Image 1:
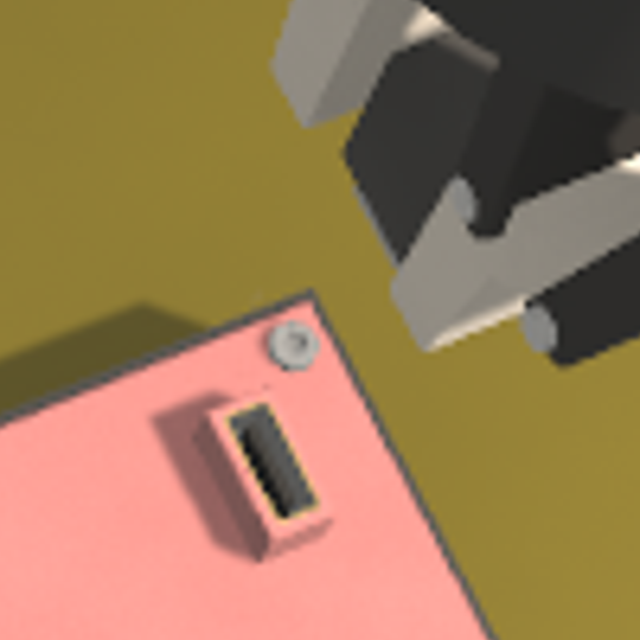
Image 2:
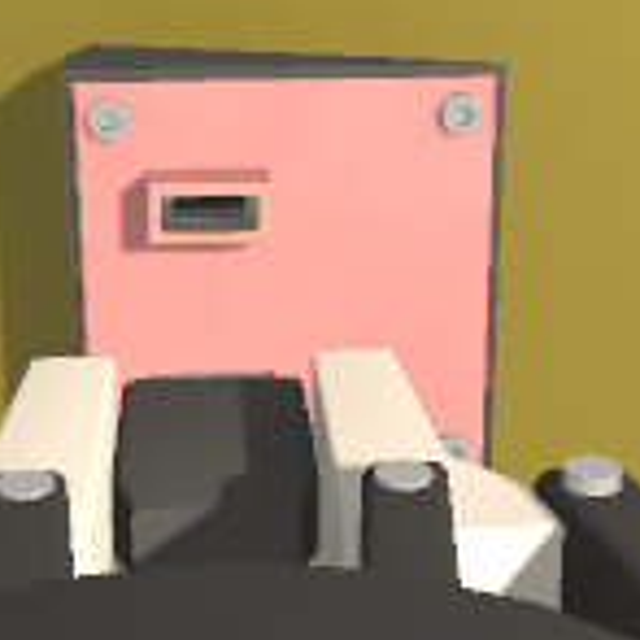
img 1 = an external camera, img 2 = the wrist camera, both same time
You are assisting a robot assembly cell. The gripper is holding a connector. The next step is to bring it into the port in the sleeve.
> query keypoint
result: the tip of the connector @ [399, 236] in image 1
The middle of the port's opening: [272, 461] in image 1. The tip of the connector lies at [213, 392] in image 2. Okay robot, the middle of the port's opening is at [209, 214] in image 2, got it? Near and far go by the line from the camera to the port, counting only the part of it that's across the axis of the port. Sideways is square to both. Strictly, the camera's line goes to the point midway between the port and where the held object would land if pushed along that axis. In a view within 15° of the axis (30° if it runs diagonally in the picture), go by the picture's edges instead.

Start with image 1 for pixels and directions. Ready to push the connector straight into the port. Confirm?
Yes. It's lined up and straight, so guide it straight in.
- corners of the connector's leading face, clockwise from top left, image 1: [351, 189], [389, 174], [448, 283], [409, 299]
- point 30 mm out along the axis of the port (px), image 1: [321, 376]
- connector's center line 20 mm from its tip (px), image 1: [441, 162]
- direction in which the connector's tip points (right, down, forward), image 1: [-0.20, 0.32, 0.93]
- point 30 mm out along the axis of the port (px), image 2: [210, 273]
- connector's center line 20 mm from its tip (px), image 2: [214, 466]
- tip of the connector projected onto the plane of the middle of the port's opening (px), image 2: [209, 215]
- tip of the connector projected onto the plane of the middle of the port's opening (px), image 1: [271, 462]
